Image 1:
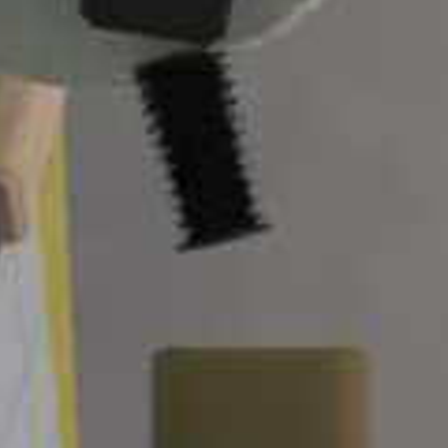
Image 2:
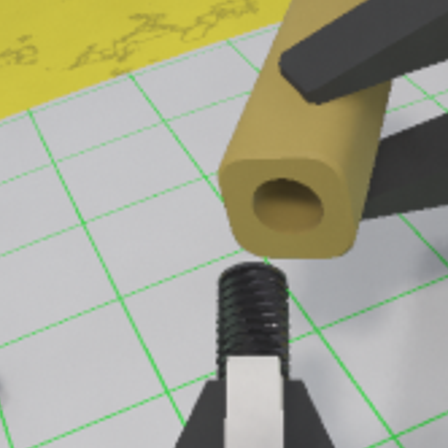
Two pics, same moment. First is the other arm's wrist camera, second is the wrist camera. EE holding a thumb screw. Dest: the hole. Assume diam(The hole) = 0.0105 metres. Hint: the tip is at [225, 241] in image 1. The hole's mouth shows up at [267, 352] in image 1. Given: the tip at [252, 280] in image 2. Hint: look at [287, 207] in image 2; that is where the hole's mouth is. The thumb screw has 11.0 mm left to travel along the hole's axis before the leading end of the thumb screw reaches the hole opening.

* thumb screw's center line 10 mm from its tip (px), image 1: [198, 140]
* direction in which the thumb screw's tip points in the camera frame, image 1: [0.25, 0.95, 0.21]
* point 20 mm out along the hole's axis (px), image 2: [255, 305]
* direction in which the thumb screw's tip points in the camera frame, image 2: [-0.02, -0.87, 0.50]
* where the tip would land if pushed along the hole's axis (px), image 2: [269, 229]
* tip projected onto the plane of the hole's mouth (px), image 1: [224, 355]
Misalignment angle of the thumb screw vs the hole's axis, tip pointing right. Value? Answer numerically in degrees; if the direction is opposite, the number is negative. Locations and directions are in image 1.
15
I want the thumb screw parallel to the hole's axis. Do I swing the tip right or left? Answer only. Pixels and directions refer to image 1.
left
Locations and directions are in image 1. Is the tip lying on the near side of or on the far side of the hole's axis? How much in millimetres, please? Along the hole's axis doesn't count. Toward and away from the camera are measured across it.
3.4 mm to the far side
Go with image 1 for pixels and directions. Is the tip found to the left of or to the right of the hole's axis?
left
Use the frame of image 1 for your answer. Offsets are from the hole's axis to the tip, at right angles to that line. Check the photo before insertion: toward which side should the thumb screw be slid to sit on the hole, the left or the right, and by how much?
The right, 4.0 mm
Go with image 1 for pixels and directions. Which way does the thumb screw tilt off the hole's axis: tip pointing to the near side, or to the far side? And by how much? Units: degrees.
11° to the far side
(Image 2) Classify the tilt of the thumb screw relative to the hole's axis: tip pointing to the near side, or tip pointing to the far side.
near side
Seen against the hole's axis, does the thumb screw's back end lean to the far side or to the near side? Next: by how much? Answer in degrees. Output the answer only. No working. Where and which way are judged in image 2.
9° to the far side
